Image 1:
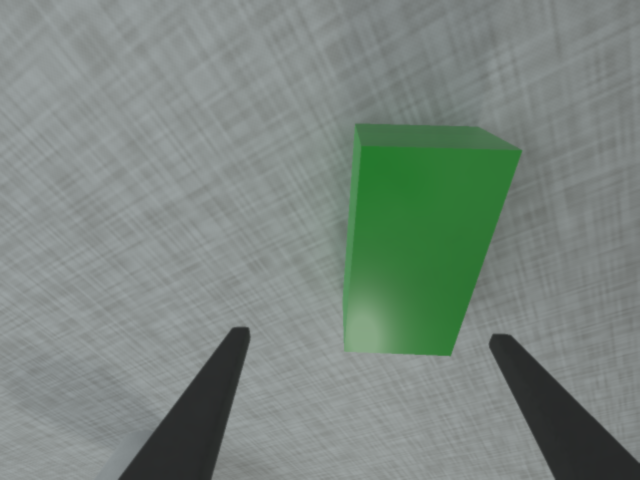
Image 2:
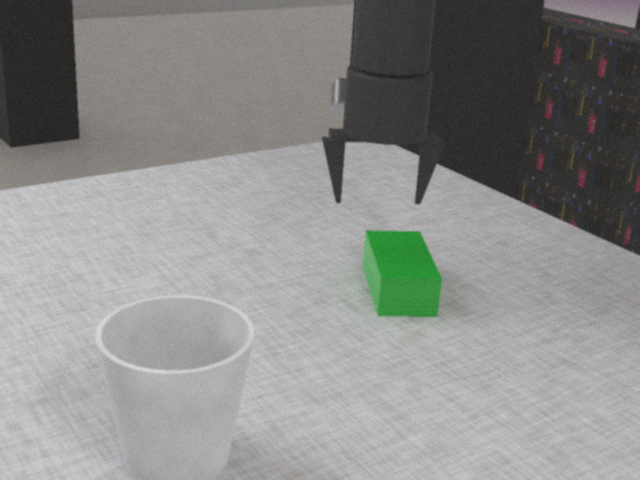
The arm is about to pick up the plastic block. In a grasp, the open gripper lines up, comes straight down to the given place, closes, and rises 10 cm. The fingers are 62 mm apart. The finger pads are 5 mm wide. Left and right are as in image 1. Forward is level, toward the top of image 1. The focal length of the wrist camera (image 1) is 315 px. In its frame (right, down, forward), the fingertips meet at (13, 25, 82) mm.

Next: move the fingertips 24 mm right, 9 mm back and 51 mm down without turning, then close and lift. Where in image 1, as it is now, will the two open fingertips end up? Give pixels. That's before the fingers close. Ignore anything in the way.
(338, 254) and (491, 257)

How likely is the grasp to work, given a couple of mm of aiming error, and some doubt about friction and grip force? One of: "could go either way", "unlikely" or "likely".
likely

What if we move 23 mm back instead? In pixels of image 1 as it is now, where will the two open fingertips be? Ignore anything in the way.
(258, 386) and (468, 393)

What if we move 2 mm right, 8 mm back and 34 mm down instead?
(278, 277) and (449, 280)

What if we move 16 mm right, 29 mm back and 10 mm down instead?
(314, 372) and (503, 378)

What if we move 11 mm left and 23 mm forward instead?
(192, 261) and (470, 266)
